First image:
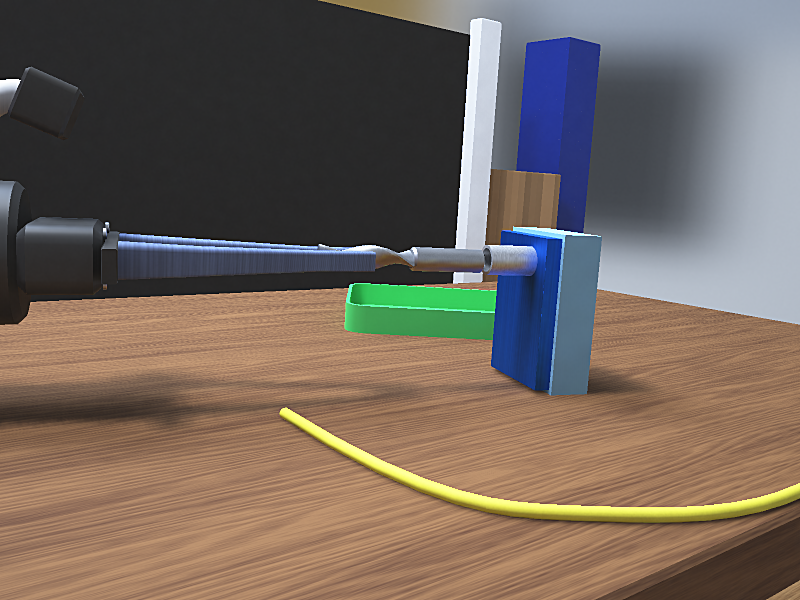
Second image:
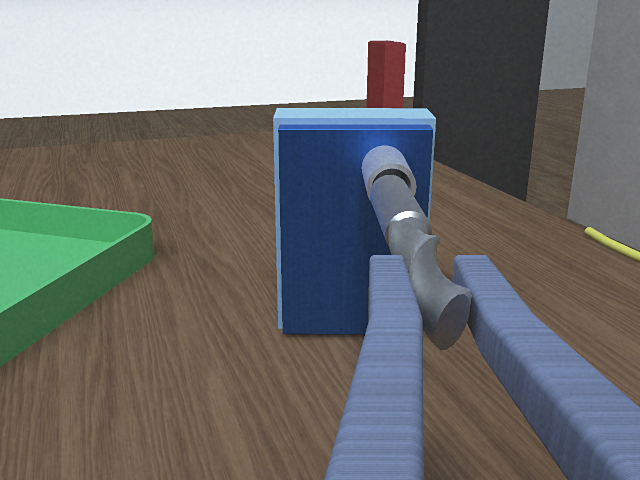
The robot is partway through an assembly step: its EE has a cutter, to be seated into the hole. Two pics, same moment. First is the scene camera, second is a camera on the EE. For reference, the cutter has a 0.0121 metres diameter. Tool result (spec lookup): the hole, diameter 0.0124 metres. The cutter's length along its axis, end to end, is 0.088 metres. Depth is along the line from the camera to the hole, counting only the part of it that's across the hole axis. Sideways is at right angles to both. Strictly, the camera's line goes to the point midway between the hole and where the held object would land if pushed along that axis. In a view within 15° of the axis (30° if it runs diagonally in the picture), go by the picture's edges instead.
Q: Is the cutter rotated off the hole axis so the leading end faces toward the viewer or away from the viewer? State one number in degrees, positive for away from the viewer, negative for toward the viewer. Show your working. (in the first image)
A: Leading end at (481, 261)
50 mm back along its center line: (391, 258)
If it were straight, that would be at (390, 258)
The difference has a component of 1.1 px toward the viewer
At about 0.63 px/mm, that's 1.1 / 0.63 = 1.7 mm
Its rear end leans asin(1.7 / 50) = 2° that way, so its leading end points away from the viewer
Answer: +2

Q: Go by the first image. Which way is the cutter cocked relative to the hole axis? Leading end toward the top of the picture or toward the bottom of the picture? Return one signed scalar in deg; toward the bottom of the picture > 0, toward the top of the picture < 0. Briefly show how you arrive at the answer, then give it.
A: Leading end at (481, 261)
50 mm back along its center line: (391, 258)
If it were straight, that would be at (390, 258)
The difference has a component of 0.8 px toward the top of the picture
At about 2.0 px/mm, that's 0.8 / 2.0 = 0.4 mm
Its rear end leans asin(0.4 / 50) = 0° that way
Answer: 0

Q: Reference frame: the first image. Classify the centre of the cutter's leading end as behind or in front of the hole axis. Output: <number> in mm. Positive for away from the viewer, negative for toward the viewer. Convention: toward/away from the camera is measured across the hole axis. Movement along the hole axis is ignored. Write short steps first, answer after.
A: The first image: leading end at (481, 261), hole at (486, 259)
The second image: leading end at (388, 192), hole at (391, 187)
Let g be the gap along the axis, d the offset away from the first image's camera, and s the offset downward in the first image
s ≈ 0.9 mm
In the first image it looks 2.5 mm out along the axis: 0.9 g + 0.43 d = 2.5
In the second image it looks -1.4 mm across the axis (right is positive): -0.96 d - 0.27 s = -1.4
Solving: g = 2.2 mm, d = 1.2 mm
Answer: +1.2
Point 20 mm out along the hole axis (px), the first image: (450, 258)
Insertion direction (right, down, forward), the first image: [0.95, 0.01, 0.33]
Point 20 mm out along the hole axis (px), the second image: (398, 207)
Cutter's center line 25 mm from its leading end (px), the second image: (400, 217)
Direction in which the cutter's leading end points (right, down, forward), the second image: [-0.04, -0.34, 0.94]
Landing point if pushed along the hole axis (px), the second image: (387, 190)
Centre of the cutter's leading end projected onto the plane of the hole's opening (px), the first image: (485, 261)

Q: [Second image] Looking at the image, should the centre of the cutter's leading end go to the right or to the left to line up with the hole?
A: Right

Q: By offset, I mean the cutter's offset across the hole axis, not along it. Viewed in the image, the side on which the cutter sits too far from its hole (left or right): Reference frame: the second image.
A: Left
